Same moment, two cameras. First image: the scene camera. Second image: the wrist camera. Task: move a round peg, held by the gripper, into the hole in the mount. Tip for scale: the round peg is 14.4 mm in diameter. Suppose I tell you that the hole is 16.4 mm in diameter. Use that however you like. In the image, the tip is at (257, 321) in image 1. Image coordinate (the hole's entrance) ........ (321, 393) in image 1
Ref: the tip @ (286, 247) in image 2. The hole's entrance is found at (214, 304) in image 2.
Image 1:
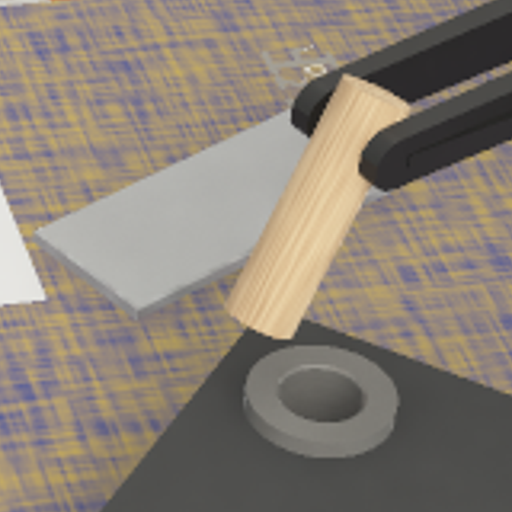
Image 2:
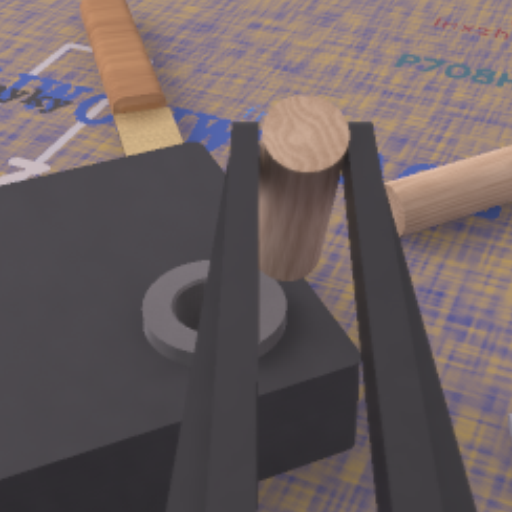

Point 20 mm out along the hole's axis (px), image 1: (335, 313)
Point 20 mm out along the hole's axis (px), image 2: (212, 224)
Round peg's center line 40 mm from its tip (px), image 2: (301, 159)
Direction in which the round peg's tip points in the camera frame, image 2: [-0.05, 0.48, 0.88]
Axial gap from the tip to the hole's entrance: 10.3 mm
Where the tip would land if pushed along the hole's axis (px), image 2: (285, 287)
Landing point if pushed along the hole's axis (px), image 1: (251, 362)

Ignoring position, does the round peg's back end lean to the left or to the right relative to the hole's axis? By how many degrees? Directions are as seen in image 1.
Right, 18 degrees

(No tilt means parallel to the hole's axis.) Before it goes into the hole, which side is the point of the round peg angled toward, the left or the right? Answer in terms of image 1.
It's angled toward the left.

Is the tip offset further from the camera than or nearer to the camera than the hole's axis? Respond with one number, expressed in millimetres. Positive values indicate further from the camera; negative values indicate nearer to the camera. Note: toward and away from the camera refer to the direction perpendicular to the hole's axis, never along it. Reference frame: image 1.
+6.2

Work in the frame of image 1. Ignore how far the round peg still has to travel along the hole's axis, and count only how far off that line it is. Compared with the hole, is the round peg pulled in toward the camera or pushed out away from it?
Pushed out

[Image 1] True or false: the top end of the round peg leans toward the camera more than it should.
False

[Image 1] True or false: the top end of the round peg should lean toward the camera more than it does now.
True

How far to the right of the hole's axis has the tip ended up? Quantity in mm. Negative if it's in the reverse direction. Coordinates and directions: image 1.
-14.2

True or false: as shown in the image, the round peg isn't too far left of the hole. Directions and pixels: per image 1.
False
